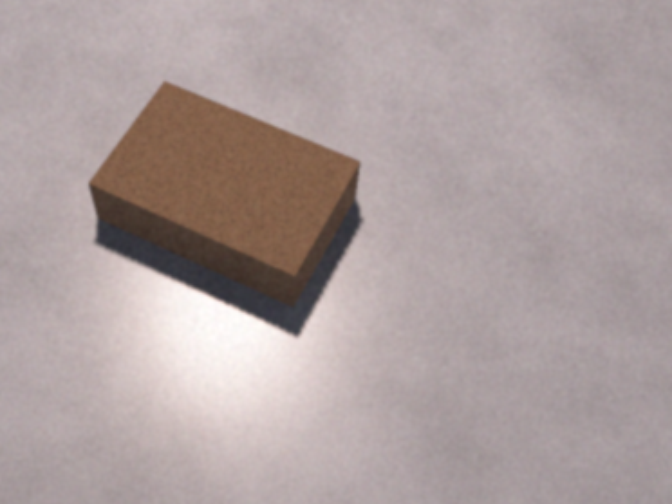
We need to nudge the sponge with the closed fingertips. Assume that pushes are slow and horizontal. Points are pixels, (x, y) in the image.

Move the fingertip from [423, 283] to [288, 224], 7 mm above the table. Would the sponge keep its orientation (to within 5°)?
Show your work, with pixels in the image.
In the image, it goes mostly left.
The center of mass is at [226, 190]. Projected to the push's height, it's at [227, 197].
The push's line passes through the center of mass.
Pushing left, through the center of mass, slides it with almost no turn.
Answer: Yes
